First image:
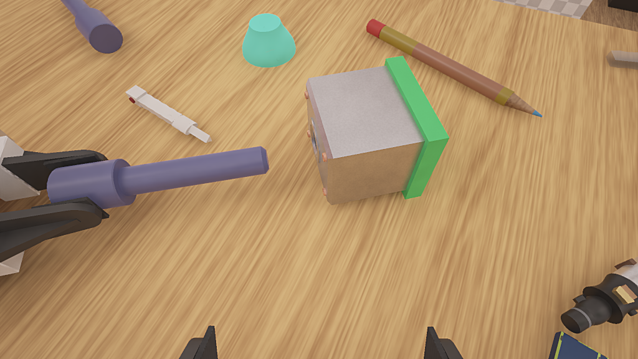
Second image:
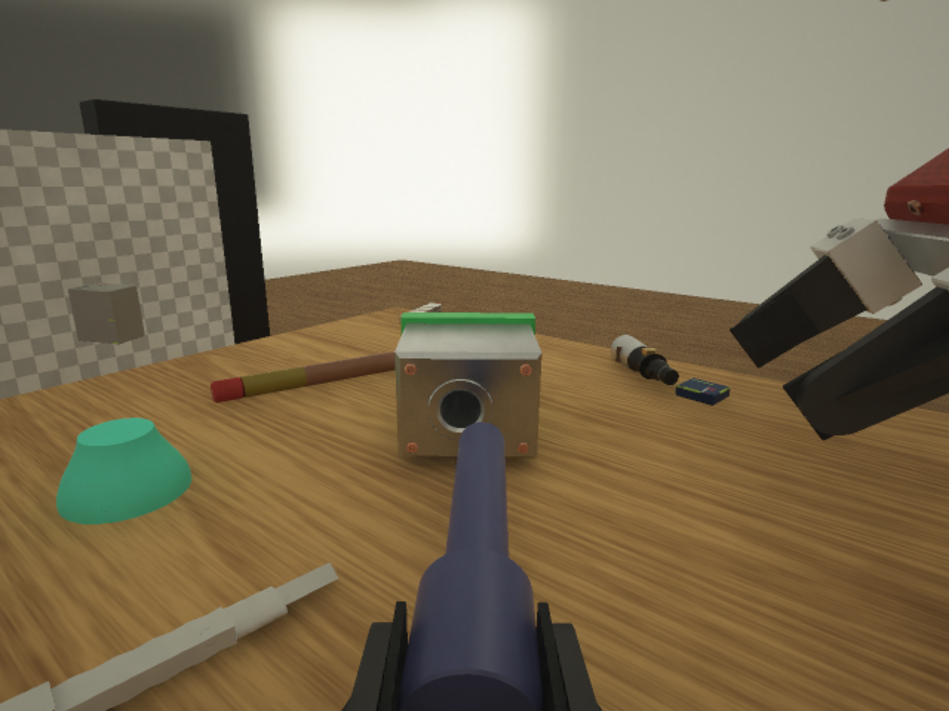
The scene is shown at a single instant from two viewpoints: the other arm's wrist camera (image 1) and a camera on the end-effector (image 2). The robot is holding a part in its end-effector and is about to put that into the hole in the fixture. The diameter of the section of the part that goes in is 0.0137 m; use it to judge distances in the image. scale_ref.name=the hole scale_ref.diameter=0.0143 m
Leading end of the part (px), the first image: [267, 159]
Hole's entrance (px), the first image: [313, 140]
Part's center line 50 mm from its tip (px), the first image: [162, 175]
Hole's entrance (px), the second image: [460, 410]
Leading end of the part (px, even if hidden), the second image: [482, 439]
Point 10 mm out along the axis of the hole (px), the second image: [460, 422]
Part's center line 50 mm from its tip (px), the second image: [477, 541]
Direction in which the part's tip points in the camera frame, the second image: [0.04, -0.30, 0.95]
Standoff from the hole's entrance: 24.4 mm
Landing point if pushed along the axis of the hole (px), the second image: [480, 408]
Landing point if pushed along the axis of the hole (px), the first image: [316, 150]

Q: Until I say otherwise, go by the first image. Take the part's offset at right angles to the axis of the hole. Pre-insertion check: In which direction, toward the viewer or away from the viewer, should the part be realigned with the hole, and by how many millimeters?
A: Away from the viewer, 4.9 mm

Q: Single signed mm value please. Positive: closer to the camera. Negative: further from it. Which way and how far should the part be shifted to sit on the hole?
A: -4.9

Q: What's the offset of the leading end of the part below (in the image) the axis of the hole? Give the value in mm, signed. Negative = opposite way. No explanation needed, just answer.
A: 4.9

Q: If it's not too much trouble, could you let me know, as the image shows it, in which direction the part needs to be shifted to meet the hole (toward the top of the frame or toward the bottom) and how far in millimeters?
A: Toward the top of the frame, 4.9 mm

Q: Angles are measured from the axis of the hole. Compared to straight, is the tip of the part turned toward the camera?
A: Yes
